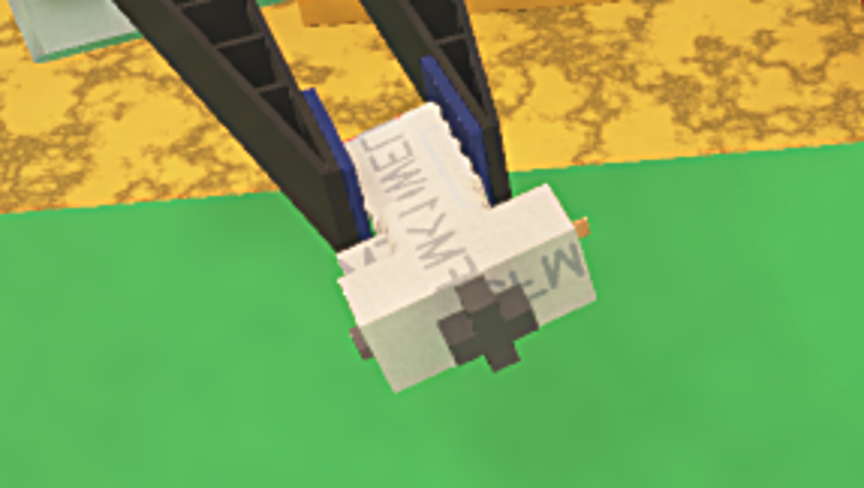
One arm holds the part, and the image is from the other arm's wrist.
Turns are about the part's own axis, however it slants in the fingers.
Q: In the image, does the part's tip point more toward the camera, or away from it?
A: toward
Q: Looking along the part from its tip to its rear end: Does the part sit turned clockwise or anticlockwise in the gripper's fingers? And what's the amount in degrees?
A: anticlockwise, 10 degrees
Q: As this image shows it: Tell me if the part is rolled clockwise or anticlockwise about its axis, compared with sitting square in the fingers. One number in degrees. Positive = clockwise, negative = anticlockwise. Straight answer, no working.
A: -10
